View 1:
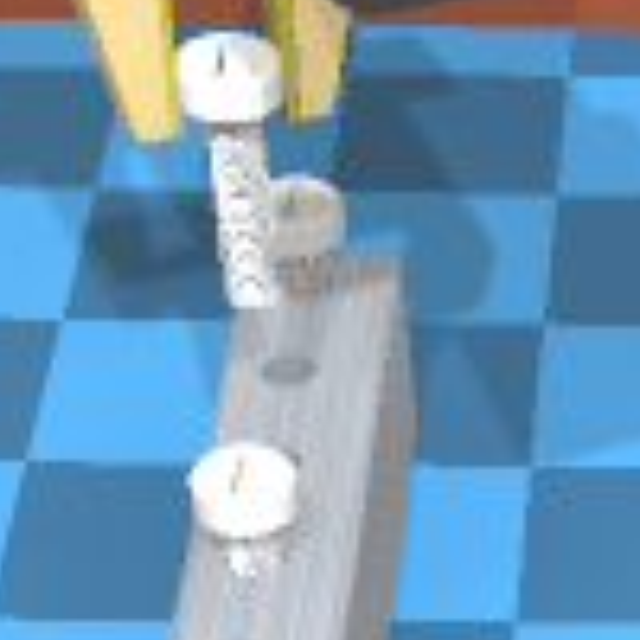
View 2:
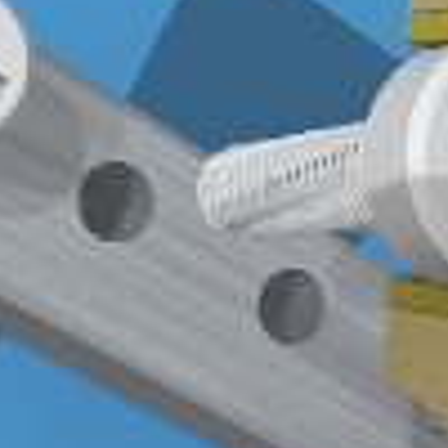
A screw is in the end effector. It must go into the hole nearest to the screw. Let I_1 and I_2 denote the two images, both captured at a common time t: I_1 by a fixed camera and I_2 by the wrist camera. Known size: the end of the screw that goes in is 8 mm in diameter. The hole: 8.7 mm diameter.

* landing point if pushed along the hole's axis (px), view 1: [275, 461]
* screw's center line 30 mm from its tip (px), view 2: [435, 169]
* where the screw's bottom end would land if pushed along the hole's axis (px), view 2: [116, 208]
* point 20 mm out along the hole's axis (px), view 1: [257, 352]
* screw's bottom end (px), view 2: [237, 191]
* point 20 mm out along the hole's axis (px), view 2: [191, 190]
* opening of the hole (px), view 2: [116, 201]
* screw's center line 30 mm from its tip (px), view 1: [232, 114]
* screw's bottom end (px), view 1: [254, 294]
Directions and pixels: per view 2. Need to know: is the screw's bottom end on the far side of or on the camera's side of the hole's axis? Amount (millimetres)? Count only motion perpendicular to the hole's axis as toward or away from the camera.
0 mm
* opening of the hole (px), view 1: [271, 462]
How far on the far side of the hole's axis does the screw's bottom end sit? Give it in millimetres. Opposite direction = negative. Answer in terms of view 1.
0
